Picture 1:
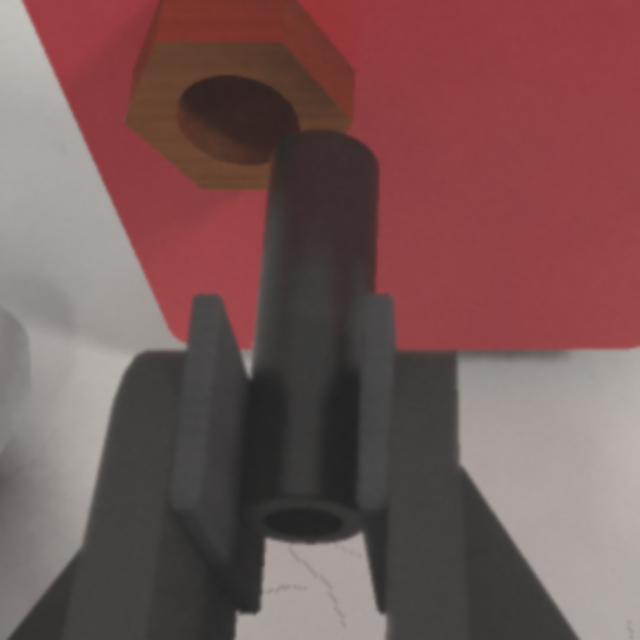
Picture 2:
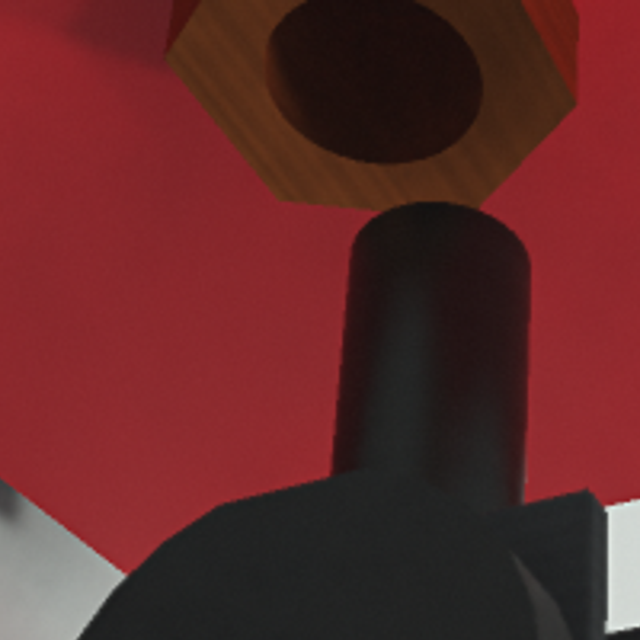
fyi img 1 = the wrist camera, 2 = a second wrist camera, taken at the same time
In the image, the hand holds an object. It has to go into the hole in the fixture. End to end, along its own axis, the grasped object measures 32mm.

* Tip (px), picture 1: (325, 169)
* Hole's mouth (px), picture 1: (238, 122)
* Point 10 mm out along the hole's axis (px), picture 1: (228, 215)
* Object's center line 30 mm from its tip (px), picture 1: (305, 497)
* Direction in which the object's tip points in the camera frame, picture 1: [0.00, -0.91, 0.42]
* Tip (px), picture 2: (441, 267)
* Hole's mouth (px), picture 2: (374, 82)
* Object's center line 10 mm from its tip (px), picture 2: (431, 429)
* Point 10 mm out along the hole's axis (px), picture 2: (360, 242)
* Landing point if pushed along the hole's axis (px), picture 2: (445, 192)
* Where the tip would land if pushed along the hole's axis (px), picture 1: (327, 123)

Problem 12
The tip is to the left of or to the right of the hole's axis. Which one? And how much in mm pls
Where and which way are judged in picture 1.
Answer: Right, 7.5 mm

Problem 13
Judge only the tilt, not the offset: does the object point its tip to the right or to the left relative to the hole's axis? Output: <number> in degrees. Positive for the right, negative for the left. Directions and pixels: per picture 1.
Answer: 0

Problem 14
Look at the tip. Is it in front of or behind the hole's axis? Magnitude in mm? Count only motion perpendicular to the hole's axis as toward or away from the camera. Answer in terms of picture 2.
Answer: Behind, 6.6 mm
